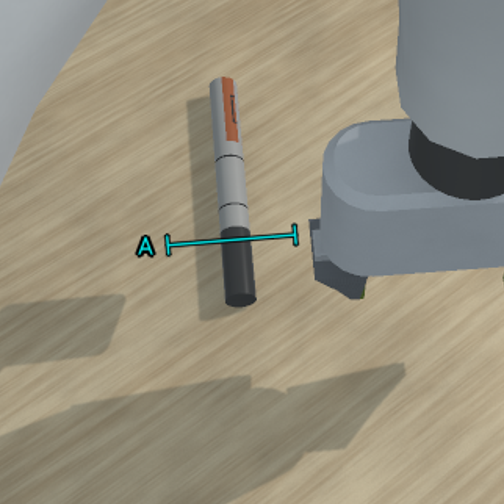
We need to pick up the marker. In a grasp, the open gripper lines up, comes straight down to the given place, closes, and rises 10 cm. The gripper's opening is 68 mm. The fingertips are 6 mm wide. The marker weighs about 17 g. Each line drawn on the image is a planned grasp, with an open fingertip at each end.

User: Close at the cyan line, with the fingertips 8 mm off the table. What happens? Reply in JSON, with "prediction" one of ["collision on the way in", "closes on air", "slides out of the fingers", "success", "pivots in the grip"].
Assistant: {"prediction": "success"}
